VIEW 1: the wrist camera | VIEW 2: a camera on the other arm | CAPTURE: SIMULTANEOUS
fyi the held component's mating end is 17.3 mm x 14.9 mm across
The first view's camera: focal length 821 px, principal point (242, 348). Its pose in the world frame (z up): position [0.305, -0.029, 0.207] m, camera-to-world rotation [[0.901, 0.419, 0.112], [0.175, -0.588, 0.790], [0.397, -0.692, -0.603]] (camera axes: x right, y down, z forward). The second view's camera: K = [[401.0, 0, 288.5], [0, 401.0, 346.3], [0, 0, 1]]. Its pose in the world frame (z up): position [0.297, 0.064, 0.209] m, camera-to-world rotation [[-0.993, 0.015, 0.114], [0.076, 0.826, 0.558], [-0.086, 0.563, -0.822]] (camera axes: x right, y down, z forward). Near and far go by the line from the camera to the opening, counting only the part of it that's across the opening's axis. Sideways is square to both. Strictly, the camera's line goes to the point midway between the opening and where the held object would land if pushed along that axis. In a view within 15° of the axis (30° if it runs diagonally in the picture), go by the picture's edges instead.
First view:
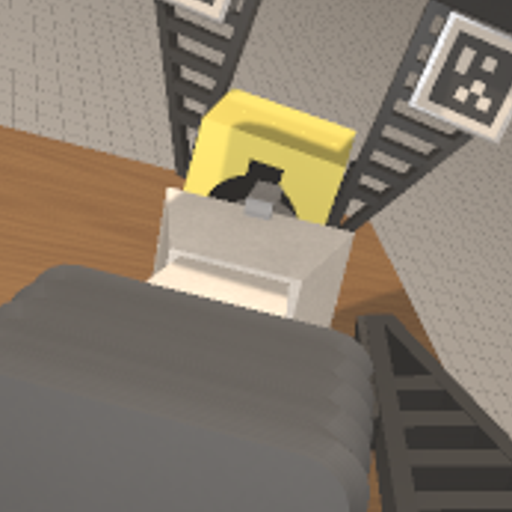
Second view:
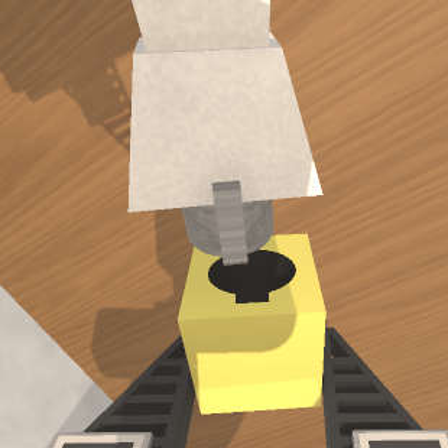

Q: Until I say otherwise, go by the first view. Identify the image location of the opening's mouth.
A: (248, 223)
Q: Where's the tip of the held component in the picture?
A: (258, 242)
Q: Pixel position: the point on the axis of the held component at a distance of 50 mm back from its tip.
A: (189, 370)
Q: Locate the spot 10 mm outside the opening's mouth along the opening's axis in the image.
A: (237, 245)
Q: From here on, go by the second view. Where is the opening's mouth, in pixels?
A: (252, 270)
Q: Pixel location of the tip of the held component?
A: (231, 233)
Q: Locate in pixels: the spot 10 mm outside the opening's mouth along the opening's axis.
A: (247, 220)
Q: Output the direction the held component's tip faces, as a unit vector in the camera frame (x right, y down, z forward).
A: [0.01, 0.68, 0.73]
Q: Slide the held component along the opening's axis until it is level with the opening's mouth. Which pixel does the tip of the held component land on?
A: (236, 273)
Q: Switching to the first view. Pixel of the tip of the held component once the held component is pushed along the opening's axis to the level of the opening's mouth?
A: (267, 225)
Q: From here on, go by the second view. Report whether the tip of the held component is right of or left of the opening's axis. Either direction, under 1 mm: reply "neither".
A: Left
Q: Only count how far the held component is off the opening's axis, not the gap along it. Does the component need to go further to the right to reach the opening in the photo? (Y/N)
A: Y
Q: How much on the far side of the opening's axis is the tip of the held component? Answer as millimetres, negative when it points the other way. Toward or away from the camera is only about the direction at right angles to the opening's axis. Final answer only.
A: -0.7
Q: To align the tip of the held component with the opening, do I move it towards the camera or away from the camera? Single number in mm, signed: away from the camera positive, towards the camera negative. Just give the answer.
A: 0.7
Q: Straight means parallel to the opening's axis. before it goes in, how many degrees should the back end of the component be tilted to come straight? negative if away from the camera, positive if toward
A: -6°
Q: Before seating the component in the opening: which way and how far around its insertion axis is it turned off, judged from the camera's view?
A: counterclockwise 6°
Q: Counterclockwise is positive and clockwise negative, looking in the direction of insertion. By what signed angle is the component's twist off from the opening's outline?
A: +6°
